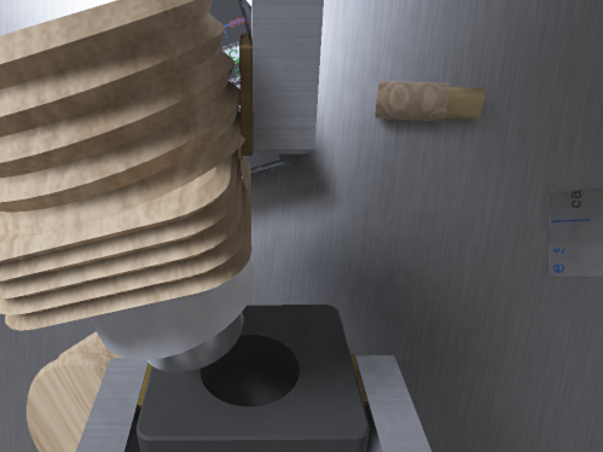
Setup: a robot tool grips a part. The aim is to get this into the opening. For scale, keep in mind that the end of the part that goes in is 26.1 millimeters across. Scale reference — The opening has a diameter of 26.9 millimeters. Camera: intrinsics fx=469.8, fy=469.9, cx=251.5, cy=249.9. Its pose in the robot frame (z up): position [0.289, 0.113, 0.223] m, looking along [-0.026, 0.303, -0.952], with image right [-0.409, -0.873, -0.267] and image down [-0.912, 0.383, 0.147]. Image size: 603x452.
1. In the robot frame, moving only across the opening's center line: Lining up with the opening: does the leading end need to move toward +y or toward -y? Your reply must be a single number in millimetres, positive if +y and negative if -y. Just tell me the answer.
-11.7
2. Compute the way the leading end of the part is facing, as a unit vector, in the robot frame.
[-0.87, 0.25, -0.43]
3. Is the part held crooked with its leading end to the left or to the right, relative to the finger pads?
right
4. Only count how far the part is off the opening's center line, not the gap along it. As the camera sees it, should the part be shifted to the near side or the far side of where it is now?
the far side
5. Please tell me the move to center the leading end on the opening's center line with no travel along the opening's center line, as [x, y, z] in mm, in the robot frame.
[-4.1, -11.7, -6.4]
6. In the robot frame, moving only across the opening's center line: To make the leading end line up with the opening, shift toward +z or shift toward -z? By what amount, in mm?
6.4 mm -z
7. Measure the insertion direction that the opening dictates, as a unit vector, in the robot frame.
[-0.80, 0.48, -0.35]
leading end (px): [194, 334]
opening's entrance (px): [249, 367]
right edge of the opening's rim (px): [298, 364]
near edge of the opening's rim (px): [254, 406]
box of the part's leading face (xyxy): [147, 302, 241, 372]
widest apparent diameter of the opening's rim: 100 px
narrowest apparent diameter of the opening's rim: 72 px
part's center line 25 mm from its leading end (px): [158, 252]
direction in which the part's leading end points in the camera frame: [0.26, 0.82, 0.51]
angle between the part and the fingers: 15°
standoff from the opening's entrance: 14.1 mm
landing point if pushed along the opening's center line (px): [198, 376]
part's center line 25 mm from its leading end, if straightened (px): [186, 247]
